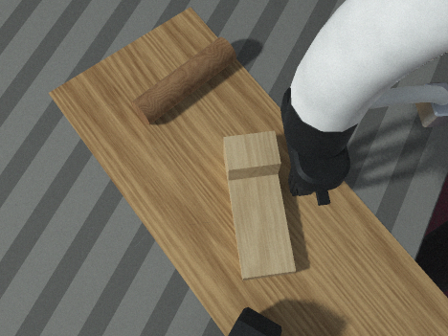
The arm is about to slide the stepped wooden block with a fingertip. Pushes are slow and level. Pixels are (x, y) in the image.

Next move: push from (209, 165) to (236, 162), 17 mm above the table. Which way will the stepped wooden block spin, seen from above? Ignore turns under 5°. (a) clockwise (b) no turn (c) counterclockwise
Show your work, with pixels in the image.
In the image, it goes mostly right.
The center of mass is at (255, 189).
The push's line passes above the center of mass.
Pushing right, above the center of mass, turns it clockwise.
Answer: a
